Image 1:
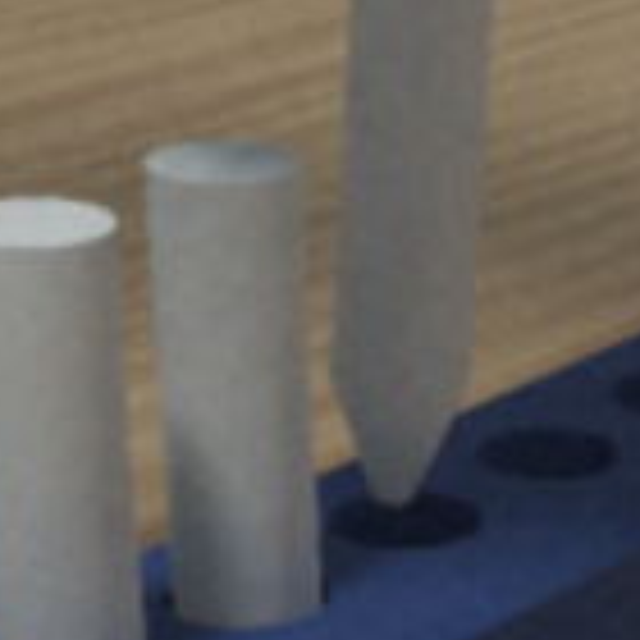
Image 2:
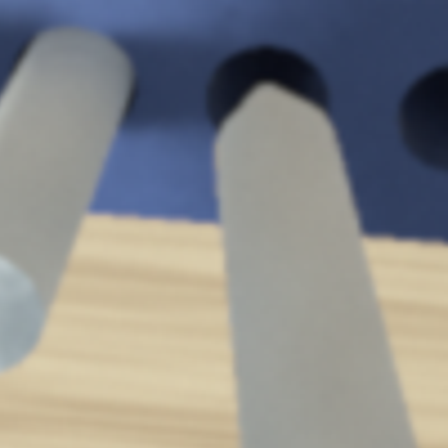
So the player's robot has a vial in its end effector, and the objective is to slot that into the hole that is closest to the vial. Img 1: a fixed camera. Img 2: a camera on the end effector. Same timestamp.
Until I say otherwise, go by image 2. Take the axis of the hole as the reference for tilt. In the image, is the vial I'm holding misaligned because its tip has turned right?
No
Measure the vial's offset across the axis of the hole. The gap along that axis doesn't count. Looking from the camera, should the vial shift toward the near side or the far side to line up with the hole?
Far side
